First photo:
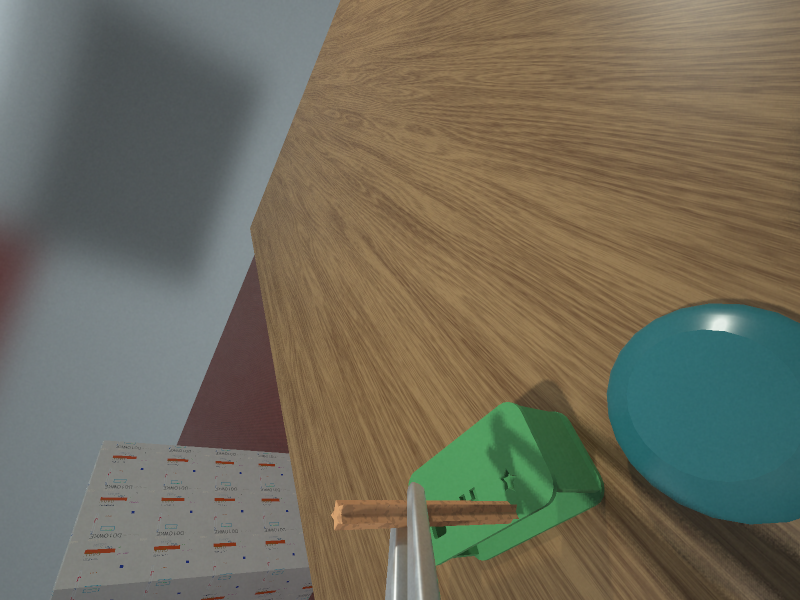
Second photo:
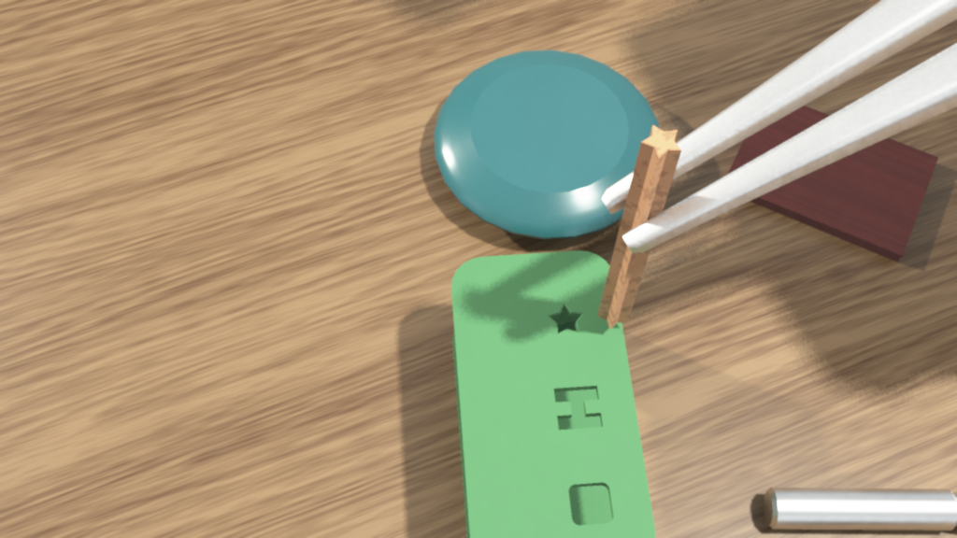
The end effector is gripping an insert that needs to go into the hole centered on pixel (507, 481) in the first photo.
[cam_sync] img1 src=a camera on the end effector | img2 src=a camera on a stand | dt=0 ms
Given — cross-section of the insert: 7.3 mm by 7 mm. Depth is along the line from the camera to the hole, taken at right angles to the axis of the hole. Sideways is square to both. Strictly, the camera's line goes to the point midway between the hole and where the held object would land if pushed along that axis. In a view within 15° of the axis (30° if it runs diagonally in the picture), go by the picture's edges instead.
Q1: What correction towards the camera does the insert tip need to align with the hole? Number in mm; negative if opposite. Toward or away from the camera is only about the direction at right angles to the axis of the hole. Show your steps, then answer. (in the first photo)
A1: The first photo: tip at [511, 512], hole at [507, 481]
The second photo: tip at [613, 315], hole at [566, 319]
Let g be the gap along the axis, d the offset away from the first photo's camera, and s the offset downward in the first photo
s ≈ 10.5 mm
In the first photo it looks -0.6 mm out along the axis: 0.64 g + 0.77 d - 0.04 s = -0.6
In the second photo it looks 3.1 mm out along the axis: 0.44 g - 0.89 d - 0.09 s = 3.1
Solving: g = 3.3 mm, d = -2.9 mm
Answer: -2.9

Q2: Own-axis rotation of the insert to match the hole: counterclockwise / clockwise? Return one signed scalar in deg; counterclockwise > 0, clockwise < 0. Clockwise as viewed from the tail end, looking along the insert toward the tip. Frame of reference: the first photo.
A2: -17

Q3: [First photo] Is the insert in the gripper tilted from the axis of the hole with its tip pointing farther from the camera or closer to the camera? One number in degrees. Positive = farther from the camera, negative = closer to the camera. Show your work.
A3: If it were straight, the insert would be seen about 40° from end-on
It's seen about 40° from end-on
Its tail end leans 40 - 40 = 0°
Answer: 0
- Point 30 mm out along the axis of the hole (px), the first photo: [450, 478]
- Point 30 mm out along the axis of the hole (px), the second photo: [578, 259]
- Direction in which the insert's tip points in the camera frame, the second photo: [0.00, 0.48, 0.88]
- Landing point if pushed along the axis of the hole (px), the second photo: [611, 321]
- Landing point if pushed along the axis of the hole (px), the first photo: [517, 512]
